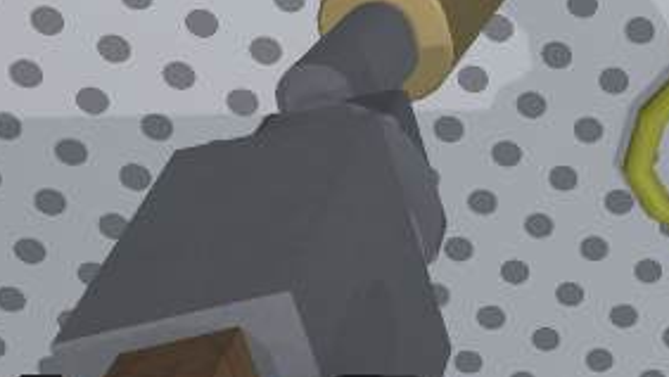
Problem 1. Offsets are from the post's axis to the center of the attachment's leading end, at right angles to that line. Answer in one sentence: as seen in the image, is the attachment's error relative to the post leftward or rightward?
Its error is rightward.
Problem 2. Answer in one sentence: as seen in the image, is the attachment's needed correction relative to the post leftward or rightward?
Its needed correction is leftward.
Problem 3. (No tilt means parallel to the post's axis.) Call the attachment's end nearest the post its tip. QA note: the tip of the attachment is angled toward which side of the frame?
Left
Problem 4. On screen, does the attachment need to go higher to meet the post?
Yes
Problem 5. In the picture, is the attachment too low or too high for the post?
It's too low in the picture.
